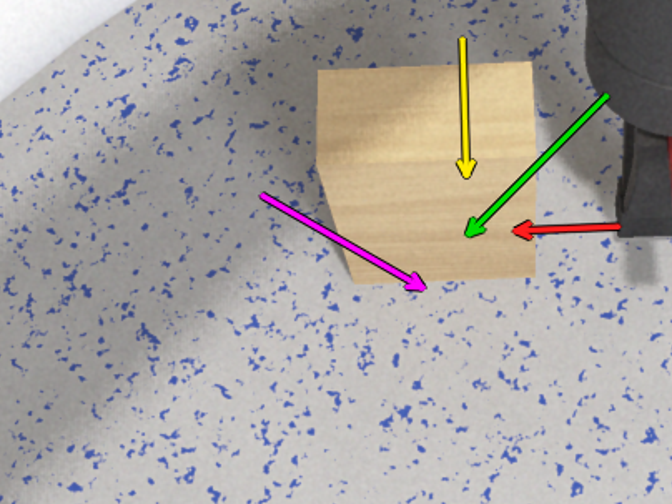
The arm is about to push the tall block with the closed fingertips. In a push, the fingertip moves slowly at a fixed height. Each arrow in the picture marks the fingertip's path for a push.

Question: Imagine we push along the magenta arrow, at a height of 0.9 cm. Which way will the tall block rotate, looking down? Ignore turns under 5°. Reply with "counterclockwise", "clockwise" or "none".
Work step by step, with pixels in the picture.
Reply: The push goes from (262, 195) to (422, 287).
In the picture, it goes mostly right.
The center of mass is at (435, 182). Projected to the push's height, it's at (442, 230).
The push's line passes below the center of mass.
Pushing right, below the center of mass, turns it counterclockwise.
Answer: counterclockwise
